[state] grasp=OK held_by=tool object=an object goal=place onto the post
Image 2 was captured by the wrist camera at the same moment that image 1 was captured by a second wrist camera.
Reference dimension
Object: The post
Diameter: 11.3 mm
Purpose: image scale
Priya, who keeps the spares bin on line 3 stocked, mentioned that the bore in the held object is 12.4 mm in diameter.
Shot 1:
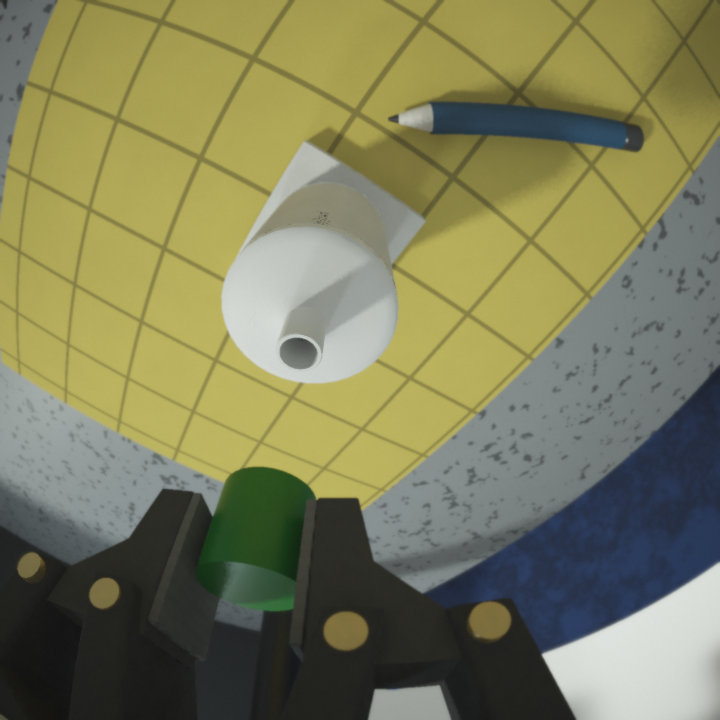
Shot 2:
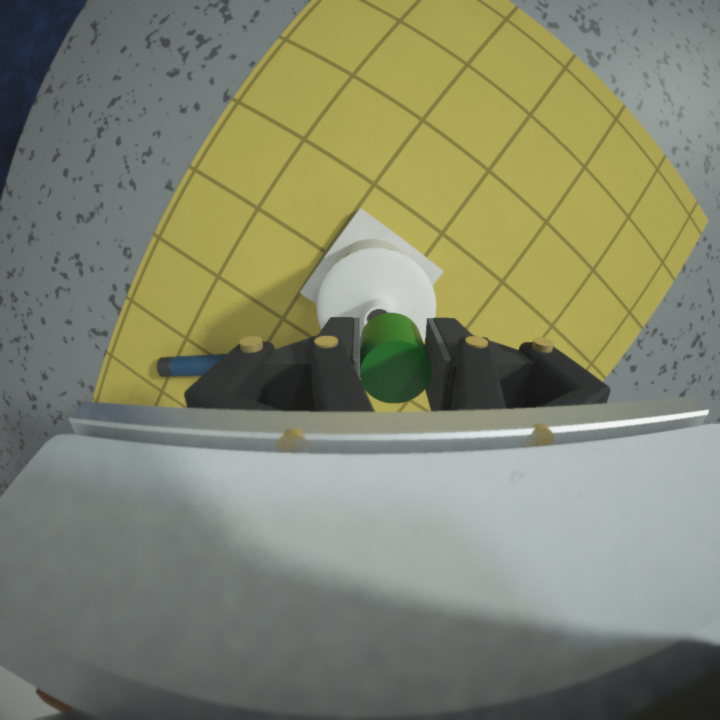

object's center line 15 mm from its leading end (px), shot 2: (394,367)
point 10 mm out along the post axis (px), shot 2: (380,329)
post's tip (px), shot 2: (378,321)
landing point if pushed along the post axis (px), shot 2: (382,308)
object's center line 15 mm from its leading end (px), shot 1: (254,571)
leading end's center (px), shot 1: (269,497)
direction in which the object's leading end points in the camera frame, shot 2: [0.00, -0.45, 0.90]
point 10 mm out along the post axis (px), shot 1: (292,381)
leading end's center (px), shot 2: (390,340)
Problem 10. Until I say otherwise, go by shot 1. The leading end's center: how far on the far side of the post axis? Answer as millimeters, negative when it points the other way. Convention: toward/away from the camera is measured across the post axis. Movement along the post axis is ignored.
5
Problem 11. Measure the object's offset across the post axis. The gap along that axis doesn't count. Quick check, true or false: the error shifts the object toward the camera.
False
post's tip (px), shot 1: (298,353)
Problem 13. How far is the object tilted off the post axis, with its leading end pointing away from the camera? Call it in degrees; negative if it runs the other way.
6
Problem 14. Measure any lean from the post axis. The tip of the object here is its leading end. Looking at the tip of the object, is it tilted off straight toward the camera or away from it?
Away
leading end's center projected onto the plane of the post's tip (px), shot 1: (295,369)
